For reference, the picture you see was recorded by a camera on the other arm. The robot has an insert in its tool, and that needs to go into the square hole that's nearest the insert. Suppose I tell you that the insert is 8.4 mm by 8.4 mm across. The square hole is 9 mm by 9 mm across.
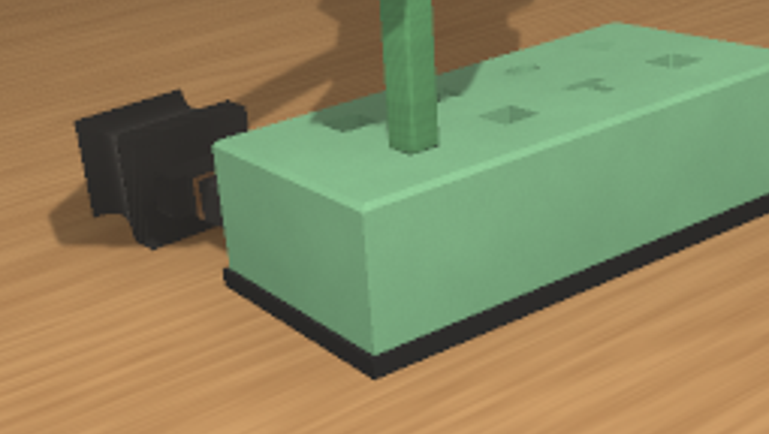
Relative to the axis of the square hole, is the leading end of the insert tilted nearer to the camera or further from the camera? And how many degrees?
0°
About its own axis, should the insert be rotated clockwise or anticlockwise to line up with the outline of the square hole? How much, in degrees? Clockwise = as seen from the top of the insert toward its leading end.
Can't tell exactly from this view: somewhere between 20° clockwise and 18° anticlockwise. I'd look again from closer, or from another side.
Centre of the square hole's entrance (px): (414, 145)
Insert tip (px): (414, 144)
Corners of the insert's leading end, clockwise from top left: (387, 146), (413, 136), (440, 142), (414, 153)
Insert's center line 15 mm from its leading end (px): (410, 78)
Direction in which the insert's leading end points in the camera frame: [0.12, 0.87, 0.47]
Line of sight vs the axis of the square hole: 71°
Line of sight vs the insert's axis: 71°
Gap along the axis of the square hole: 0.2 mm
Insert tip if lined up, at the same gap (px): (414, 144)
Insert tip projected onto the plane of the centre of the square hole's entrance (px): (414, 145)
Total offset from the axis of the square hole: 0.1 mm
